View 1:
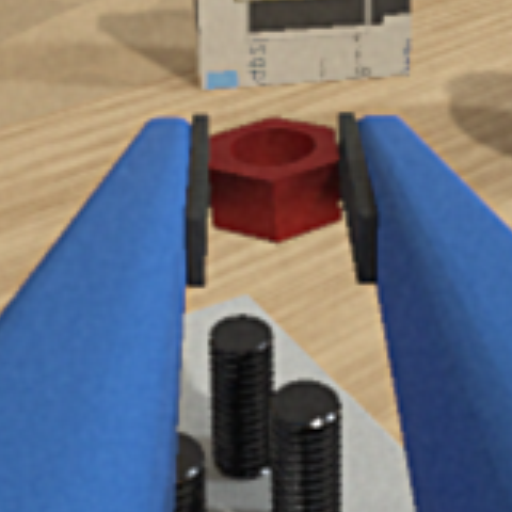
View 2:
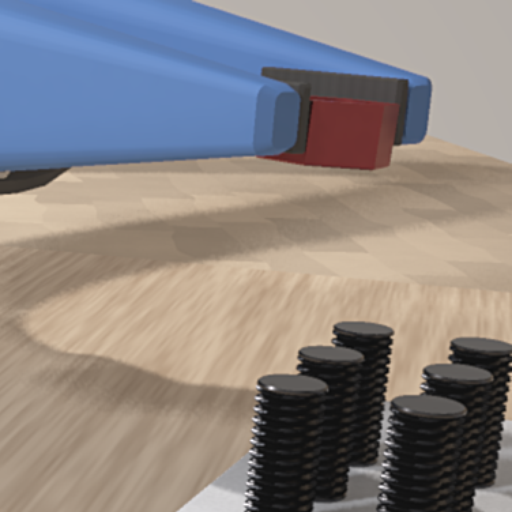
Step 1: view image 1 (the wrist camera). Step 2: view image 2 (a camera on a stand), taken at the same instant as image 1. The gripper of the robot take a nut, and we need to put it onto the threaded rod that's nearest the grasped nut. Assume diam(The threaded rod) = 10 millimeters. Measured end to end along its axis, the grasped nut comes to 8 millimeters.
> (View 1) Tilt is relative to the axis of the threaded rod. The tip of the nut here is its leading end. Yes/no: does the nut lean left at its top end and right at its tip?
yes
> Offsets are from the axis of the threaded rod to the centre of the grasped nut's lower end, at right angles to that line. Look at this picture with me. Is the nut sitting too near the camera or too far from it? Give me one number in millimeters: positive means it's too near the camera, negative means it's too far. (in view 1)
+2.4 mm
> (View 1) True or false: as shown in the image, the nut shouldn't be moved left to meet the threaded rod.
True
